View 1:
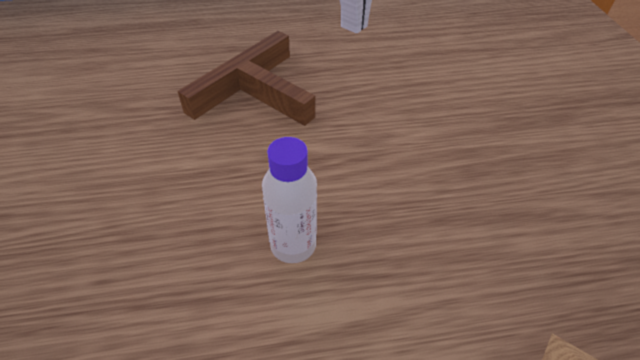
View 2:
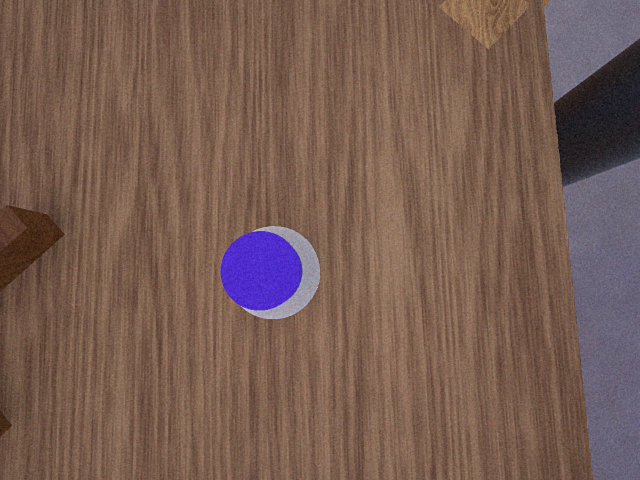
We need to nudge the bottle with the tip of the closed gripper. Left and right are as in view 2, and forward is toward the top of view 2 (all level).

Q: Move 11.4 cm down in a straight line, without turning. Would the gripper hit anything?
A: No.
